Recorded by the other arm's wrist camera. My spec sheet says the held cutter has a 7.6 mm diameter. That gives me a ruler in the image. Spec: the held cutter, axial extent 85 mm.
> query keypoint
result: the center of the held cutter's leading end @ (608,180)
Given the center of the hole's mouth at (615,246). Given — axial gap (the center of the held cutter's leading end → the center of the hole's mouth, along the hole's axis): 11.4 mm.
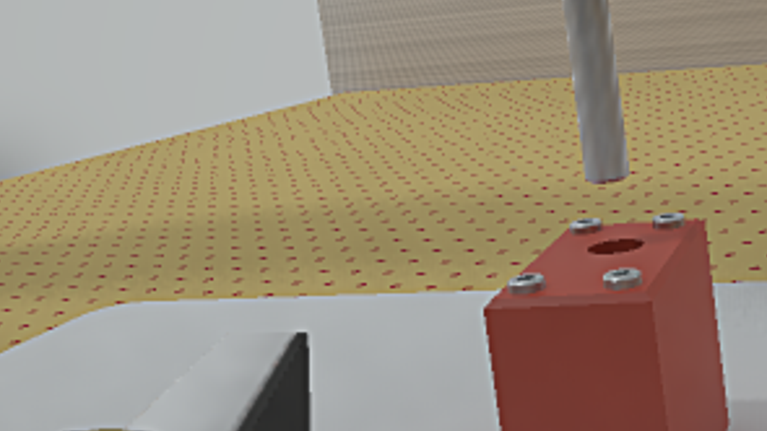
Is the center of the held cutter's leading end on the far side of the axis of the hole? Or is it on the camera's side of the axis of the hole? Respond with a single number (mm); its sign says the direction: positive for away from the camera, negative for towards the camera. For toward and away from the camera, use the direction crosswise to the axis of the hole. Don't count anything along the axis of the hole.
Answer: 0.4
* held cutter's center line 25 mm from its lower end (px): (589,32)
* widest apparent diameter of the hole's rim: 57 px
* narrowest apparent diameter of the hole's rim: 14 px
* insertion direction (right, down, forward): [0.13, 0.98, 0.13]
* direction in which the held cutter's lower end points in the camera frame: [0.13, 0.98, 0.13]
